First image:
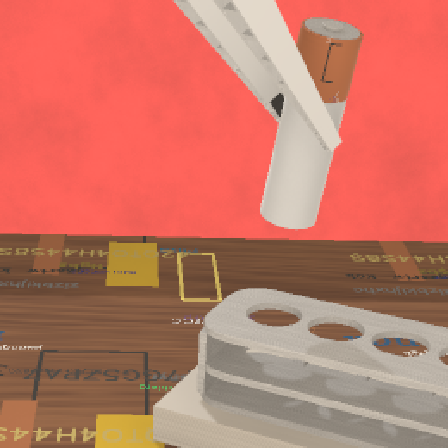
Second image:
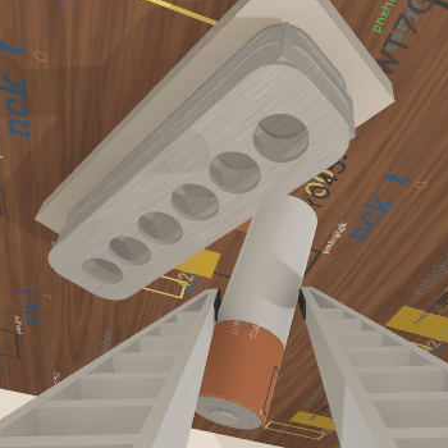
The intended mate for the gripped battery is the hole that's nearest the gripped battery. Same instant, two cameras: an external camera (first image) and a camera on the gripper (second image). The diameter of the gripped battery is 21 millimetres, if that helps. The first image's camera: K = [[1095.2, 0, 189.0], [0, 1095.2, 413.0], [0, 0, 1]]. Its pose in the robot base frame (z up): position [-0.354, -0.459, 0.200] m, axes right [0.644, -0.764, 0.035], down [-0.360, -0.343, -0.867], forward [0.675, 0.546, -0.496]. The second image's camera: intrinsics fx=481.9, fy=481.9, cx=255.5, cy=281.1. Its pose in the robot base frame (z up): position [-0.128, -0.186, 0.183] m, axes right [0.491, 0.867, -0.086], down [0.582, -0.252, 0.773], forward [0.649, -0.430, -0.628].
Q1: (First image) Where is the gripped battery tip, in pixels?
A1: (287, 216)
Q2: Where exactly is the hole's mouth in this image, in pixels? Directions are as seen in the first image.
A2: (274, 314)
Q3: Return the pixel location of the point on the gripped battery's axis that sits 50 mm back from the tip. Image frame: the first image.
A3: (318, 86)
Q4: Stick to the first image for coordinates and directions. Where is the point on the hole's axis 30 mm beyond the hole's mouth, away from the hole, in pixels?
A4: (280, 240)
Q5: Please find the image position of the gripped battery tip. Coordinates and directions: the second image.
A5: (286, 216)
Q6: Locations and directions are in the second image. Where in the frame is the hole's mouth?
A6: (280, 139)
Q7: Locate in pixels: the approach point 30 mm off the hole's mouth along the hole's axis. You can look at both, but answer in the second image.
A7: (276, 191)
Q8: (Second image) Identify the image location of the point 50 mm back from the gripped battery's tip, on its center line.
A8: (246, 345)
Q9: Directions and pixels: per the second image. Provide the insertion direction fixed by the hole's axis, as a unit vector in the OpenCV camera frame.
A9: [0.09, -0.77, 0.63]
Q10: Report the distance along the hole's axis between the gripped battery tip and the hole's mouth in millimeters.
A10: 37 mm
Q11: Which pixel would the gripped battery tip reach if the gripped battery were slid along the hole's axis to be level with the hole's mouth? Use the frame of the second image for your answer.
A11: (291, 149)
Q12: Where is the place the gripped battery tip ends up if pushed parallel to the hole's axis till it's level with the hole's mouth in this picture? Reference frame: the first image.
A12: (280, 308)
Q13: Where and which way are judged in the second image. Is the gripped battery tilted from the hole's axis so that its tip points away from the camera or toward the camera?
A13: toward
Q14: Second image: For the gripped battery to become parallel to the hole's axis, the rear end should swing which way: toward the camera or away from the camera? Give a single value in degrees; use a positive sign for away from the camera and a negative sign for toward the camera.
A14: -4
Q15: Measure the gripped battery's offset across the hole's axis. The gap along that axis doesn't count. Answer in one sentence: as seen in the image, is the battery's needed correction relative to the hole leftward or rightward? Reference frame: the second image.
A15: Its needed correction is leftward.
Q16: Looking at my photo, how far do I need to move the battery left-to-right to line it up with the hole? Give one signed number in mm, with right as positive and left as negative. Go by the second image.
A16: -4 mm
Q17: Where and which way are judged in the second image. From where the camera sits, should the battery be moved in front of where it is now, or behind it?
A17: in front
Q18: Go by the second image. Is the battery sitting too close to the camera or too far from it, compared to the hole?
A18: Too far
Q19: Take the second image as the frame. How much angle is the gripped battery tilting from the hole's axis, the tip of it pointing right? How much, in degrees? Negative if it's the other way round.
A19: 10
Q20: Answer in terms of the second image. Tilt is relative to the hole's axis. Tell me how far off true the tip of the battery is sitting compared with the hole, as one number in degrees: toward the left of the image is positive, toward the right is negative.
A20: -10°
